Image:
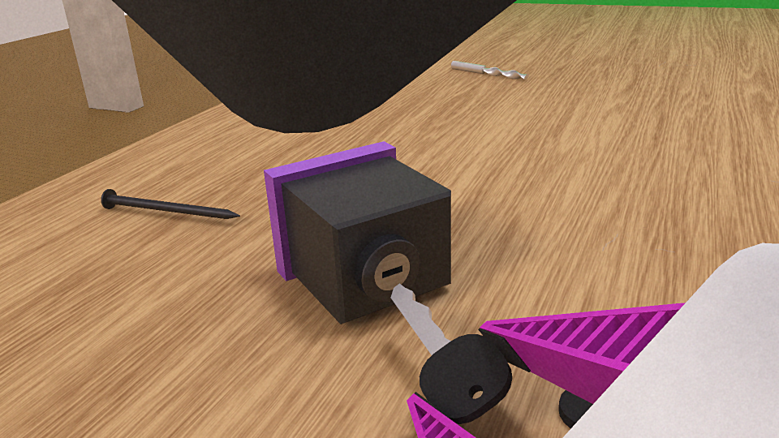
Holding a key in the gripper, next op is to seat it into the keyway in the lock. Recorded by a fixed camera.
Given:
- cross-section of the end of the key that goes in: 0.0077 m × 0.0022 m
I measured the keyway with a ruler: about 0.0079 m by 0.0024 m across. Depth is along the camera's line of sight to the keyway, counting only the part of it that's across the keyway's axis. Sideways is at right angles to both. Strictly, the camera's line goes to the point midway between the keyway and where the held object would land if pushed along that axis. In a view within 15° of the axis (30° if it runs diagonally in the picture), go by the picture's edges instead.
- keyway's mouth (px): (392, 271)
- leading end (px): (398, 287)
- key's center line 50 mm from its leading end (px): (475, 392)
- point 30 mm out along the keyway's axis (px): (444, 314)
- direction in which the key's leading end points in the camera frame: [-0.40, -0.47, 0.79]
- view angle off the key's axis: 43 degrees
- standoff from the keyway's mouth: 7.6 mm
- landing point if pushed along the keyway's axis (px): (386, 277)
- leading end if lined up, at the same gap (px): (404, 281)
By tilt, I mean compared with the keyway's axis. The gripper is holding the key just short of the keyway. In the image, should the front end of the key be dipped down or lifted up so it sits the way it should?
down
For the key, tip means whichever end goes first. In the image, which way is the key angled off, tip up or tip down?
Tip up
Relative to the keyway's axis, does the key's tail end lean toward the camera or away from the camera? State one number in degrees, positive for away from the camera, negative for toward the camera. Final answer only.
-1
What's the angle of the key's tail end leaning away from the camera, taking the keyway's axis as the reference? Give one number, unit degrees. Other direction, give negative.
-1
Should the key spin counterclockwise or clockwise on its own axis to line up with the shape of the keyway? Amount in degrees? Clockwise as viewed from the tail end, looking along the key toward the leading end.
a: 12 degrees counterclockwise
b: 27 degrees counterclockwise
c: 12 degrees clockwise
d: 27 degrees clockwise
d
